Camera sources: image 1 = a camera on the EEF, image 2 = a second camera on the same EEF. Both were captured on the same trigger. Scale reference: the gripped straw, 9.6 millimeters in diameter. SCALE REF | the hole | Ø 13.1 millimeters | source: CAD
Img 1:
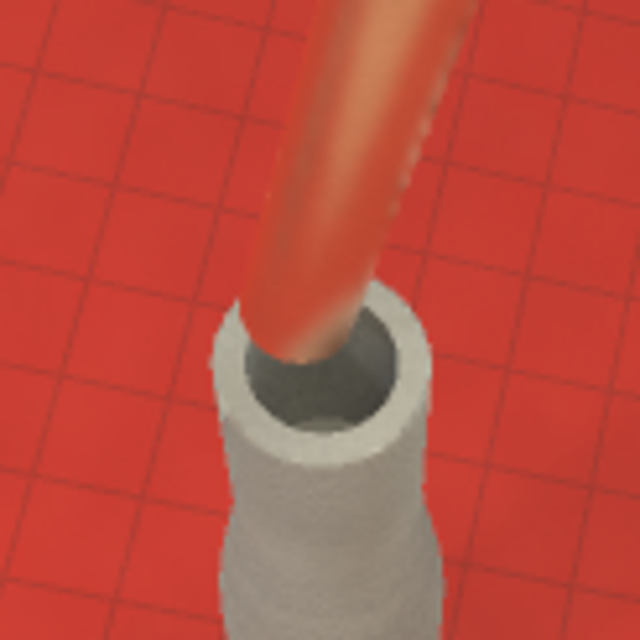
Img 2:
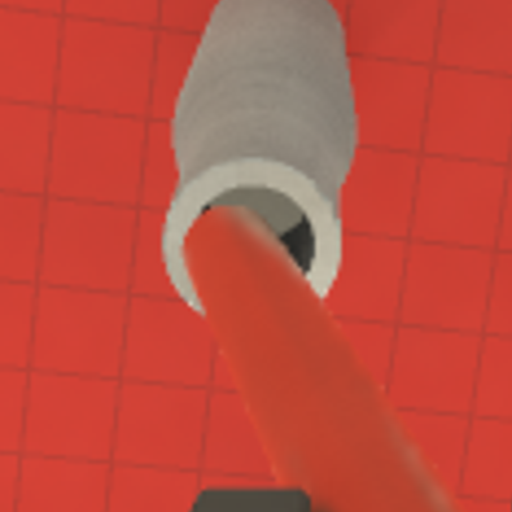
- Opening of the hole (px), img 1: (322, 362)
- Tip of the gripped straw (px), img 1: (297, 309)
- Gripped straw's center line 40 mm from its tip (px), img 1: (377, 63)
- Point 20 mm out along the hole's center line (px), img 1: (317, 263)
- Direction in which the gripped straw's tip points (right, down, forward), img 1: [-0.30, 0.29, 0.91]
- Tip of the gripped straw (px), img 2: (230, 250)
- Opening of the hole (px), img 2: (252, 245)
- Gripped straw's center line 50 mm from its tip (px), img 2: (309, 394)
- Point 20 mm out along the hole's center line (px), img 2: (247, 296)
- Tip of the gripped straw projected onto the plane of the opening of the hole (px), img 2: (232, 233)
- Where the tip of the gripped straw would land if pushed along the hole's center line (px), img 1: (299, 345)
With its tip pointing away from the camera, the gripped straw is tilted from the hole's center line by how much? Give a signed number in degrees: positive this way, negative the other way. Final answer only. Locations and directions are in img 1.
0
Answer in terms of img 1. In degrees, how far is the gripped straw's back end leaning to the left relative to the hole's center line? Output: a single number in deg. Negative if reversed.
-9
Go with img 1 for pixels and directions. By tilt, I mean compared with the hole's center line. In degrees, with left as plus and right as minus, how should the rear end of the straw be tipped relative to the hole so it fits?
+9°
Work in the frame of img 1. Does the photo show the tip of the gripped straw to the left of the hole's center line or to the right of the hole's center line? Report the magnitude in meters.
Left, 0.002 m
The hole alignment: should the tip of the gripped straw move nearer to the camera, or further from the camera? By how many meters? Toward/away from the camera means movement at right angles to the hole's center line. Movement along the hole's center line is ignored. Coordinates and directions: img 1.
Nearer, 0.002 m
